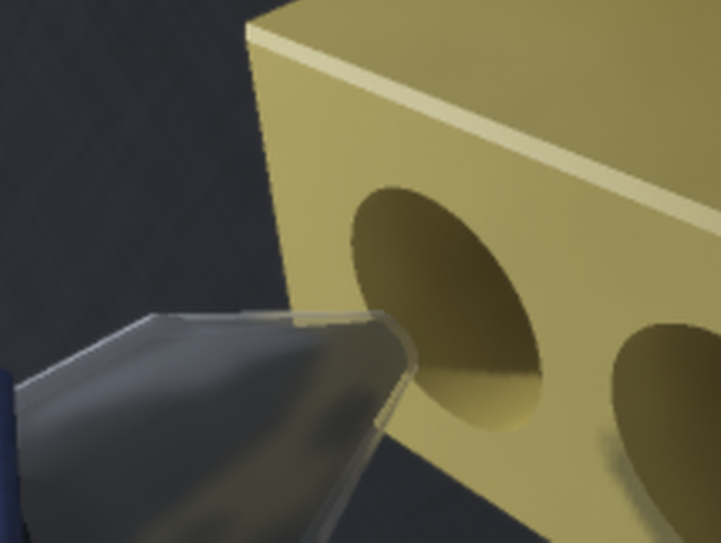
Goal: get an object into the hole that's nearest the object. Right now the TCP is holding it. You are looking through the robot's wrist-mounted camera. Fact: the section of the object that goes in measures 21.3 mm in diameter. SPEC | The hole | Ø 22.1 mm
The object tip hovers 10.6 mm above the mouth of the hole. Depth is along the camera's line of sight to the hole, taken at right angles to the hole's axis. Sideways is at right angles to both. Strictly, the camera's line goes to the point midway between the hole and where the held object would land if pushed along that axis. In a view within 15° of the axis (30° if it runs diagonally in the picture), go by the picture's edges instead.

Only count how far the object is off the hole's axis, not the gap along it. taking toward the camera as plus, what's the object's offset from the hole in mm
+7.3 mm
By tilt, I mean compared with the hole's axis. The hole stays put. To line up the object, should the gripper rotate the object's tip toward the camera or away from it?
Rotate the tip 4° toward the camera.
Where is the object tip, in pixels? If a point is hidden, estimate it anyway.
(392, 343)
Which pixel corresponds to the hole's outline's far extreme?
(383, 340)
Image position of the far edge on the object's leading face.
(376, 353)
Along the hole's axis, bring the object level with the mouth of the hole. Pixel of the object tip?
(486, 290)
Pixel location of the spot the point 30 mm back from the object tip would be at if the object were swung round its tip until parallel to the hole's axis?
(91, 516)
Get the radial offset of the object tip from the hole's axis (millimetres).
7.4 mm
